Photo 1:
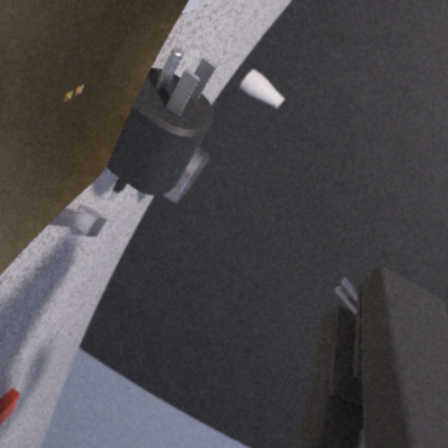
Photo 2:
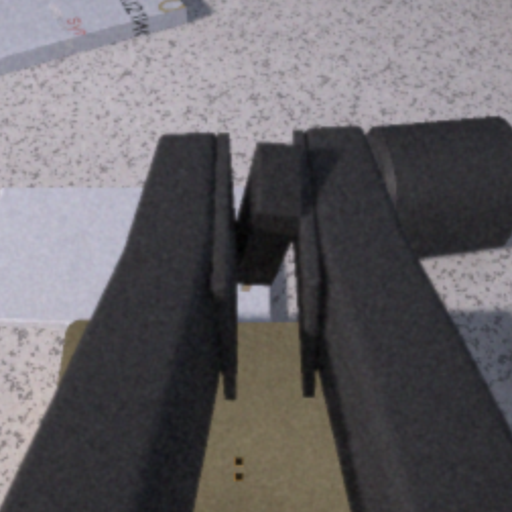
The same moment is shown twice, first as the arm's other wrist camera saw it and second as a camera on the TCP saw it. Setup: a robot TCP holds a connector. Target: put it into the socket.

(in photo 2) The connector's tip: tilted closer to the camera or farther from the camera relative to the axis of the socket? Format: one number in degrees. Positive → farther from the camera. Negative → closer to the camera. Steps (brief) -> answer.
If it were straight, the connector would be seen about 36° from end-on
It's seen about 22° from end-on
Its tail end leans 36 - 22 = 14° closer to the camera, so its tip points farther from the camera
Answer: 14
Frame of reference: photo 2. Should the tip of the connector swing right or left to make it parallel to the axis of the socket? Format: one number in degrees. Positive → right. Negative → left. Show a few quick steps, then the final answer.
Tip at (245, 275)
20 mm back along its center line: (269, 207)
If it were straight, that would be at (248, 167)
The difference has a component of 22.3 px right
At about 9.34 px/mm, that's 22.3 / 9.34 = 2.4 mm
Its tail end leans asin(2.4 / 20) = 7° that way, so its tip points left
Answer: 7
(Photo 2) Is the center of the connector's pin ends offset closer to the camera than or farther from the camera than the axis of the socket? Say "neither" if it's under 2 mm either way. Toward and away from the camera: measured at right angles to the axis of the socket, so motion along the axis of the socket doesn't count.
neither
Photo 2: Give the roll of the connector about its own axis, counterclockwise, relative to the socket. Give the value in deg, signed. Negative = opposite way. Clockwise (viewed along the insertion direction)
0
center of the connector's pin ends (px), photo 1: (340, 283)
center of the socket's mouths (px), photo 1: (73, 93)
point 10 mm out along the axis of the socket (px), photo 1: (108, 118)
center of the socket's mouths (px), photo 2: (238, 468)
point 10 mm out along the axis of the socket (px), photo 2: (239, 450)
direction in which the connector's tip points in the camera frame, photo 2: [-0.06, 0.50, 0.86]
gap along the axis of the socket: 68.9 mm
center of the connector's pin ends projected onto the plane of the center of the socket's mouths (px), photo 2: (238, 468)
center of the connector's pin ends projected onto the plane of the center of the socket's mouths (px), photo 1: (74, 92)
